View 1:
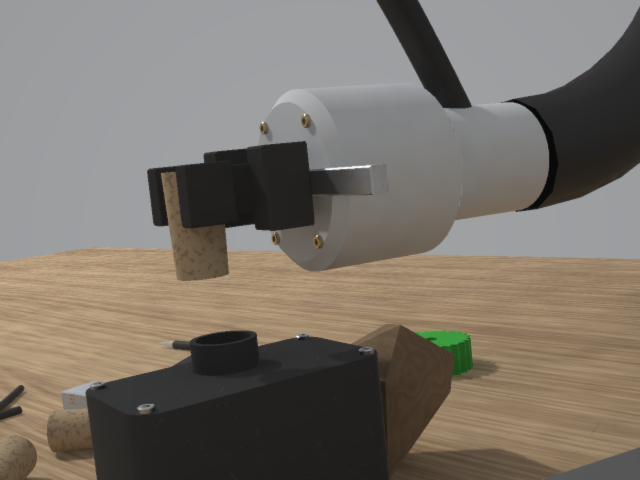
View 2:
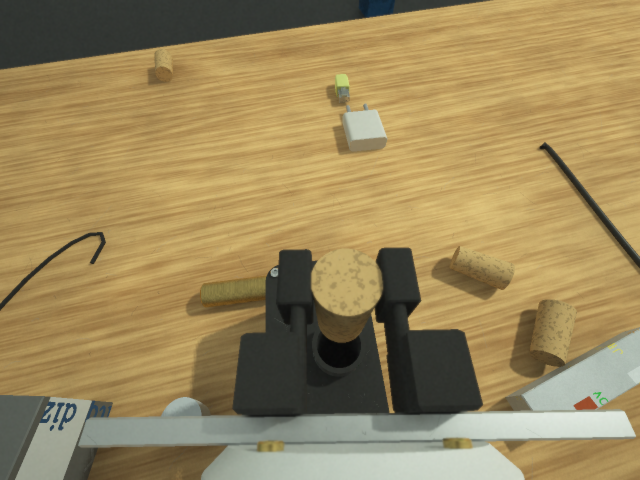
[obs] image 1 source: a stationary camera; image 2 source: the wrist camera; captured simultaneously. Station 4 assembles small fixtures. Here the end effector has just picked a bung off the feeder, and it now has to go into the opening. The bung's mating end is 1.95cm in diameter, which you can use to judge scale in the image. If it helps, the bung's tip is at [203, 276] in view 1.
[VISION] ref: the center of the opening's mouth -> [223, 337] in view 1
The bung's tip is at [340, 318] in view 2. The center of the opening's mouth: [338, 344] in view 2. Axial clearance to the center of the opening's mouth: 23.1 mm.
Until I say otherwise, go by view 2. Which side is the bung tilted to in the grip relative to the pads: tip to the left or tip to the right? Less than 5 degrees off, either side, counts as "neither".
neither

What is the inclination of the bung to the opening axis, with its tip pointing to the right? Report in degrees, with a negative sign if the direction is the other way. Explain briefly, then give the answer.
Tip at [340, 318]
30 mm back along its center line: [345, 289]
If it were straight, that would be at [345, 289]
The difference has a component of 0.0 px to the left
At about 3.27 px/mm, that's 0.0 / 3.27 = 0.0 mm
Its top leans asin(0.0 / 30) = 0° that way
So: 0

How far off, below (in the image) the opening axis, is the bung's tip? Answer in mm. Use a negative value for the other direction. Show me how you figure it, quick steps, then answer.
Tip at [340, 318], opening at [338, 344]
Gap along the axis ≈ 23.1 mm
Pushed straight in, it lands at [338, 333]
Its miss has a component of 10.9 px toward the top of the picture
Scale that way ≈ 2.27 px/mm
Offset = 10.9 / 2.27 = 4.8 mm
So: -4.8
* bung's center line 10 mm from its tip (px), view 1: [199, 248]
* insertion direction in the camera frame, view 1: [0.10, 0.99, 0.10]
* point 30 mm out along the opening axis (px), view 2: [341, 326]
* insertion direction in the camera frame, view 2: [0.01, 0.52, 0.86]
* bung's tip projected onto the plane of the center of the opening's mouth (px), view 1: [210, 340]
